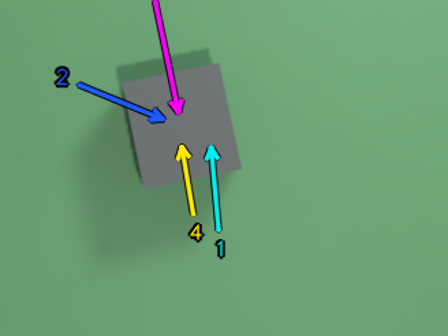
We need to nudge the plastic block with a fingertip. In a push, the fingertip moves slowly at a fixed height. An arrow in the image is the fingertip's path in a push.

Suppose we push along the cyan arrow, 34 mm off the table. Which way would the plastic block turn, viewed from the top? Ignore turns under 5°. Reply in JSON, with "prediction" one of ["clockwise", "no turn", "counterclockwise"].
{"prediction": "counterclockwise"}

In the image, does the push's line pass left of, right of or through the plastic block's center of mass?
Right of it

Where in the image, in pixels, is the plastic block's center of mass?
[180, 127]

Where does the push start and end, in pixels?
From [218, 230] to [211, 147]
